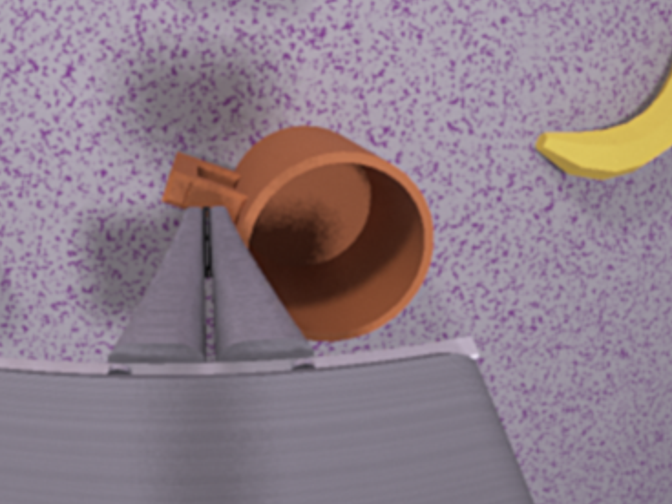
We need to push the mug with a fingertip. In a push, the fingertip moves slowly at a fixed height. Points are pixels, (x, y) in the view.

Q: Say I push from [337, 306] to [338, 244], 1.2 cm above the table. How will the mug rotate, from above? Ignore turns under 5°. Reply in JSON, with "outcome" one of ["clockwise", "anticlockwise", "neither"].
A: {"outcome": "anticlockwise"}
